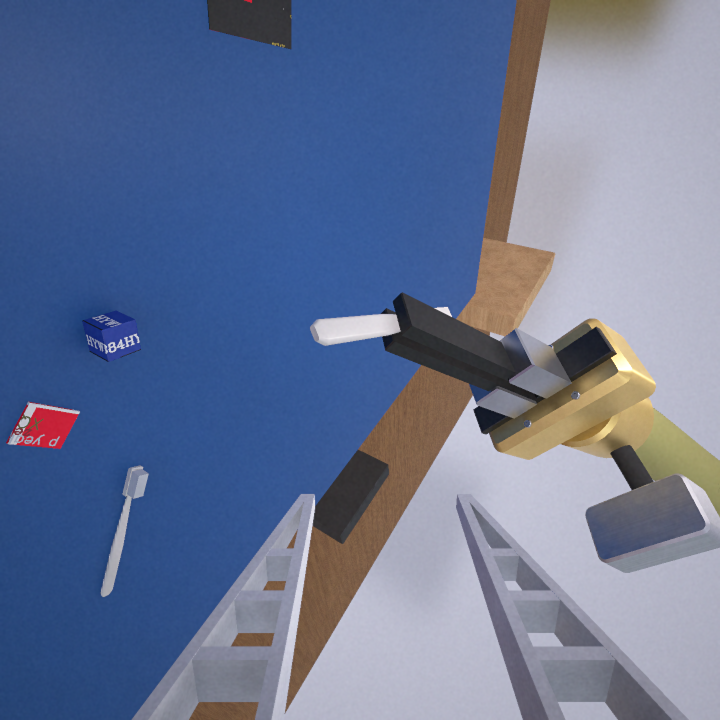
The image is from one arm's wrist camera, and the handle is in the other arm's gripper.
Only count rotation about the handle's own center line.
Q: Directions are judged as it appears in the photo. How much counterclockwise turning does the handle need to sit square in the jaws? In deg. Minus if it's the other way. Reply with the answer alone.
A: 13
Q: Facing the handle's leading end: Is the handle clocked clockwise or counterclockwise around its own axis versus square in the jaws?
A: Clockwise
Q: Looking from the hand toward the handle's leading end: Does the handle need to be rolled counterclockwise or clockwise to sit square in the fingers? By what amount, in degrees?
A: Clockwise, 13°
